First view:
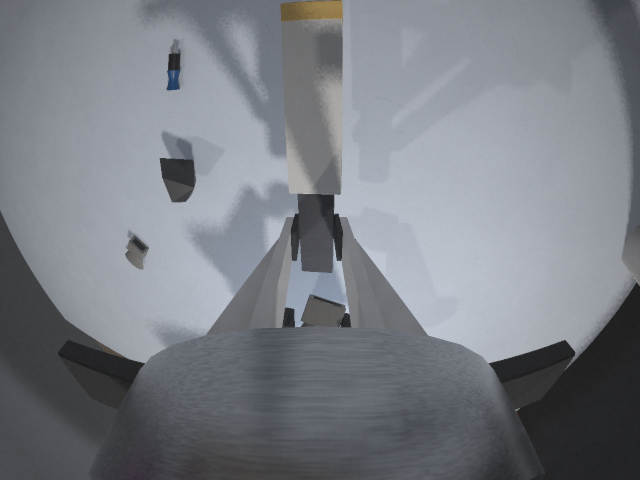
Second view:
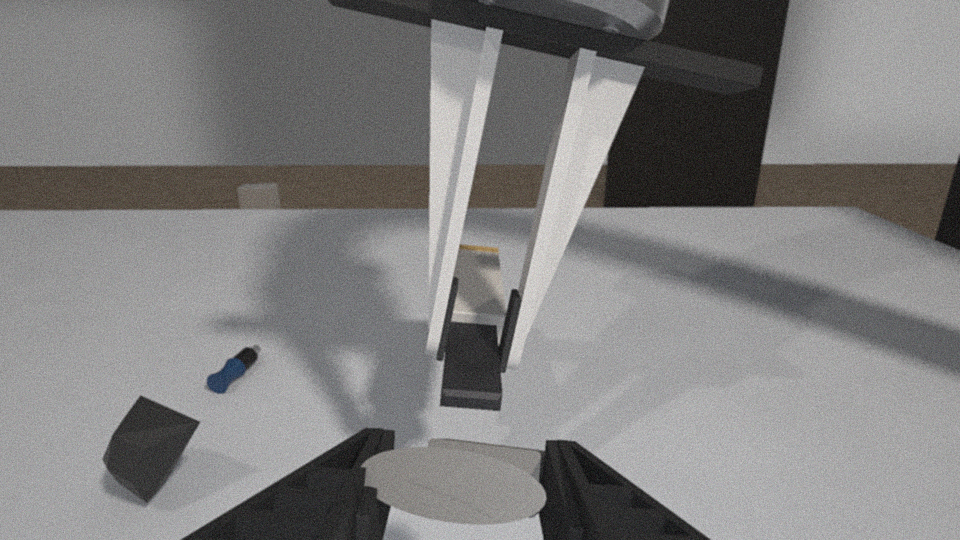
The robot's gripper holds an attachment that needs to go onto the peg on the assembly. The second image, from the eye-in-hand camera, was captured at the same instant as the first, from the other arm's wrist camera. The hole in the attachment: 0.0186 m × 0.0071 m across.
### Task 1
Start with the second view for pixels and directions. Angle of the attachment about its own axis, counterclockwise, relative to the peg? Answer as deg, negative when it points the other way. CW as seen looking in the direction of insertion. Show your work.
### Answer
Across its leading end, its midline runs from (491, 502) to (497, 444)
Matched to the peg, that would run from (489, 502) to (498, 444)
So it's rolled about 3° counterclockwise
So: 3

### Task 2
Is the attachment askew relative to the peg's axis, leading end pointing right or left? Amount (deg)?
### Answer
12° right

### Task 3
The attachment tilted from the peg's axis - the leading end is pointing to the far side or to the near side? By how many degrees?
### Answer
35° to the far side

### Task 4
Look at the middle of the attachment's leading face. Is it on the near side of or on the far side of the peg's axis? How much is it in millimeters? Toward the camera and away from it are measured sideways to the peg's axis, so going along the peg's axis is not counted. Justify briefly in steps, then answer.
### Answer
The second view: leading end at (494, 473), peg at (471, 402)
The first view: leading end at (327, 301), peg at (317, 270)
Let g be the gap along the axis, d the offset away from the second view's camera, and s the offset to the right in the second view
s ≈ 5.5 mm
In the second view it looks 16.2 mm out along the axis: 0.52 g + 0.85 d - 0.03 s = 16.2
In the first view it looks 20.1 mm out along the axis: 0.77 g - 0.62 d + 0.15 s = 20.1
Solving: g = 27.2 mm, d = 2.6 mm
So: 2.6 mm to the far side
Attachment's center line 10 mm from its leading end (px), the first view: (322, 315)
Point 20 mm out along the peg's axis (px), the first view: (318, 295)
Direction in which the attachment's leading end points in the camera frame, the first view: [0.31, -0.95, 0.02]
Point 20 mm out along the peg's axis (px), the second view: (470, 446)
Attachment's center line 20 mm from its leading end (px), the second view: (476, 477)
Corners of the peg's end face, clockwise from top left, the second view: (445, 395), (497, 400), (496, 409), (444, 405)
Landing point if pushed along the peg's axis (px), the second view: (491, 410)
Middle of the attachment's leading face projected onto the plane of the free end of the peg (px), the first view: (327, 268)

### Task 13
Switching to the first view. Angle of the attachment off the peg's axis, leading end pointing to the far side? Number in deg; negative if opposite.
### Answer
33
